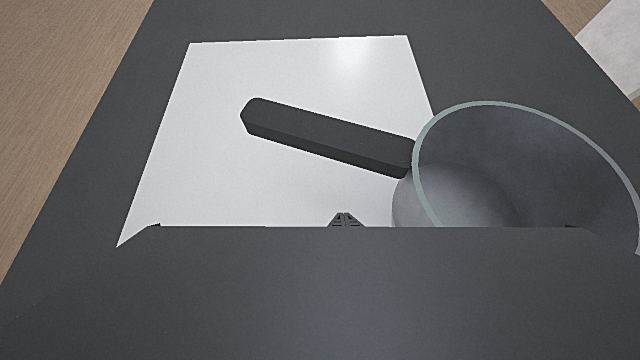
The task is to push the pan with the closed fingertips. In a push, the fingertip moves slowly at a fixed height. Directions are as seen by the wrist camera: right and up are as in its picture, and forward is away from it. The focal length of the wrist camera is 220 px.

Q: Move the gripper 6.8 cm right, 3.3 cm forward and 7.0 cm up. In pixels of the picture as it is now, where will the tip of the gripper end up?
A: (437, 108)

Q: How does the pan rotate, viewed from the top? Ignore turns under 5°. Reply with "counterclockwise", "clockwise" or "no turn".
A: clockwise

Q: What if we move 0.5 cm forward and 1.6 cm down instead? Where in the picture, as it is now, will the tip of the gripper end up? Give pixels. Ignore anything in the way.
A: (341, 248)

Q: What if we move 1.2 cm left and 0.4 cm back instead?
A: (319, 222)

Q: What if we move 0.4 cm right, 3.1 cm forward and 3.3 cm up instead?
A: (344, 163)
